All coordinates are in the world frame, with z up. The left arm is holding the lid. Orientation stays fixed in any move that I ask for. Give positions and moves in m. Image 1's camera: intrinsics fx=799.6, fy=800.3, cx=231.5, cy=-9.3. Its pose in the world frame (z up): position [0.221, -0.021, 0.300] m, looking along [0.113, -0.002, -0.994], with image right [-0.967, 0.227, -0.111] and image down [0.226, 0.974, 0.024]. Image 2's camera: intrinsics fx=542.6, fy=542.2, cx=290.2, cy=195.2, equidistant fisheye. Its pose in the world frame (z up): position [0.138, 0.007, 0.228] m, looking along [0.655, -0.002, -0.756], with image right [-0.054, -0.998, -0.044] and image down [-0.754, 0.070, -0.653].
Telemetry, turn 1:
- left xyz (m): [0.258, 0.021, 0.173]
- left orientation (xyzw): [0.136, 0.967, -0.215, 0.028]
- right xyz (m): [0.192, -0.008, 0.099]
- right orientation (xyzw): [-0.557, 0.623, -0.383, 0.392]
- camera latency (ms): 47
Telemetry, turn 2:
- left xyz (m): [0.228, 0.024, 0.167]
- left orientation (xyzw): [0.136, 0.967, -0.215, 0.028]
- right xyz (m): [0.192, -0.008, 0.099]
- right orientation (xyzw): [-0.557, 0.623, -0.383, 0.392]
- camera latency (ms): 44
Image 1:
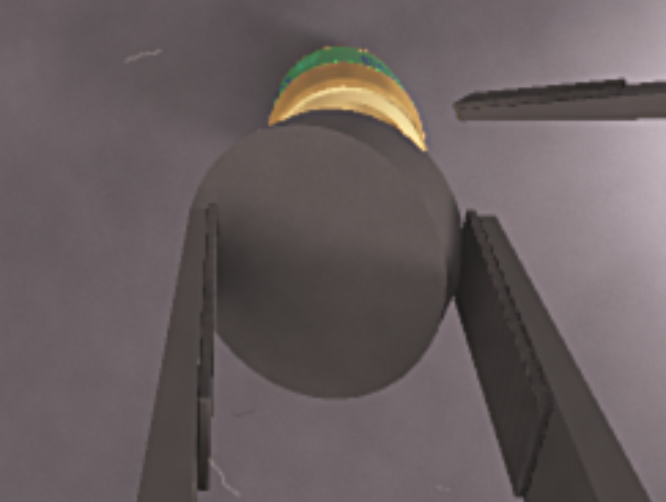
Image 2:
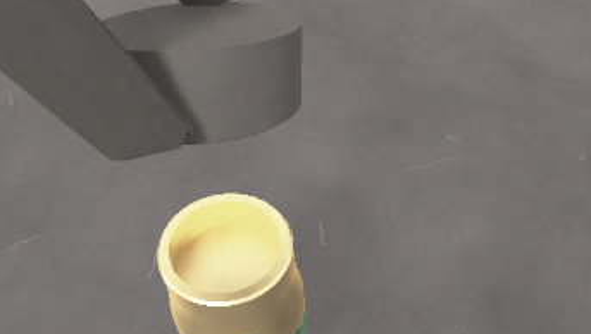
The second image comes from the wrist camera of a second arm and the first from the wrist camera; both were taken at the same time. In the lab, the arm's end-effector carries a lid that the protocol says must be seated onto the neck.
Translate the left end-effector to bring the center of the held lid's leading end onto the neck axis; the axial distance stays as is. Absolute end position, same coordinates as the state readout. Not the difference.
[0.225, 0.025, 0.167]
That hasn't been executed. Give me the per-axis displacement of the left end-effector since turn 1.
[-0.030, 0.003, -0.006]
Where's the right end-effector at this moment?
[0.192, -0.008, 0.099]
